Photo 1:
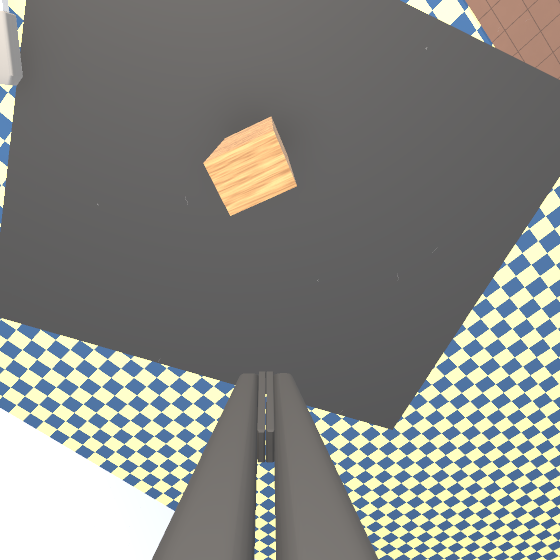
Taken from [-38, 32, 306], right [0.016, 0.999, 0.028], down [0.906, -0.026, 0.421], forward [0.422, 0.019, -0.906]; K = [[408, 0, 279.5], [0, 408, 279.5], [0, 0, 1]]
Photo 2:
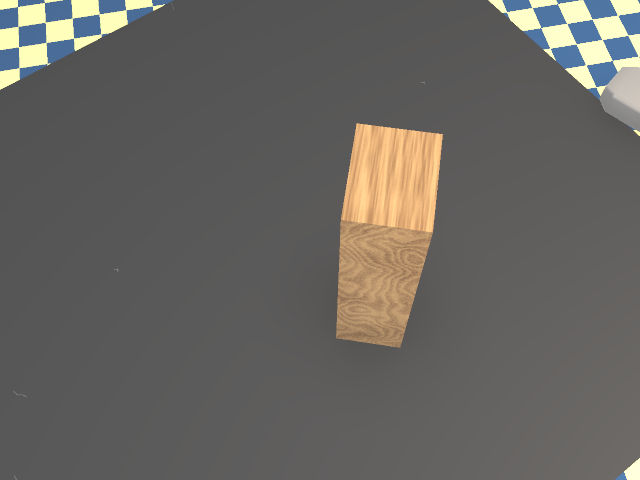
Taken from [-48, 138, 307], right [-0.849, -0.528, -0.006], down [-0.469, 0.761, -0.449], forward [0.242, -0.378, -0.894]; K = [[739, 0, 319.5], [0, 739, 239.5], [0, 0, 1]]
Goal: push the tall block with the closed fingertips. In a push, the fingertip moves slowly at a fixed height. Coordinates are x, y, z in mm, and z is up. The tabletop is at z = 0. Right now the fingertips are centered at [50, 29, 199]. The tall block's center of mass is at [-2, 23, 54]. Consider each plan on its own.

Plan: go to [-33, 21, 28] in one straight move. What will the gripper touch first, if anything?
The tall block

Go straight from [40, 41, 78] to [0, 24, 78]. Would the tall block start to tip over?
Yes

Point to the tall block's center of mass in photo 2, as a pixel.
[381, 251]

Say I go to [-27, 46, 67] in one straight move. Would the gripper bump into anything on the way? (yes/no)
yes
